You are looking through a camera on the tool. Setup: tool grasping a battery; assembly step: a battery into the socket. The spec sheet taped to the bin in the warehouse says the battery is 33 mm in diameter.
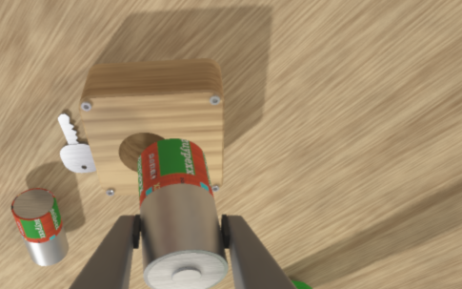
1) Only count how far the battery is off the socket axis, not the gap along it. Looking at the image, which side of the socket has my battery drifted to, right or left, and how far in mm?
Right, 14 mm

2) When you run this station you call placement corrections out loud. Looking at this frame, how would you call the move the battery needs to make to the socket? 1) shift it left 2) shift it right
1

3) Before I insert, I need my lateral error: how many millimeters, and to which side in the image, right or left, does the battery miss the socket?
14 mm, right

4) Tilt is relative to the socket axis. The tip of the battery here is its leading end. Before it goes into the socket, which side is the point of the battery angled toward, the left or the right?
It's angled toward the left.

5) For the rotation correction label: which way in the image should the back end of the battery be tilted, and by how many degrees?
Left, 7°

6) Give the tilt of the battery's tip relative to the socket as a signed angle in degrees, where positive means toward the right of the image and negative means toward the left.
-7°

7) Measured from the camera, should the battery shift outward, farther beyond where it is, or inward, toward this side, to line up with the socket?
Outward

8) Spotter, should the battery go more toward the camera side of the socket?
No

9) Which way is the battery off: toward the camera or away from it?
Toward the camera, 35 mm.
